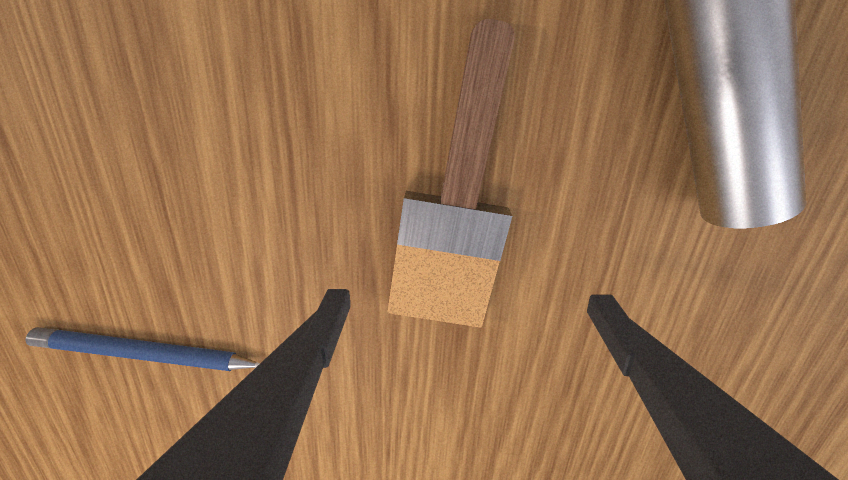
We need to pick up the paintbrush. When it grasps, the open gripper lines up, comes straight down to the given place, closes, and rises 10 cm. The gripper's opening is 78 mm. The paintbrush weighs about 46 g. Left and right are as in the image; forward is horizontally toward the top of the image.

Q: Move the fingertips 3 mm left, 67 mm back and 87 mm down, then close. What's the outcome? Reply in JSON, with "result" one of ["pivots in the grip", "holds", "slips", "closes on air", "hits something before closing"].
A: {"result": "slips"}

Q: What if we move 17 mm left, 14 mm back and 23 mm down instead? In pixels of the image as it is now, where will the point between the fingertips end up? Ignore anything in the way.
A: [420, 297]

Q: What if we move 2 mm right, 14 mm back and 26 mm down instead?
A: [466, 294]

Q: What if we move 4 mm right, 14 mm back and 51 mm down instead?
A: [467, 265]

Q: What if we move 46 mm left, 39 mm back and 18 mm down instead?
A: [350, 353]

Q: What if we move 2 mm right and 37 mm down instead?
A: [466, 251]

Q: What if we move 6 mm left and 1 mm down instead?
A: [449, 299]

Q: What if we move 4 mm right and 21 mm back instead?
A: [477, 352]
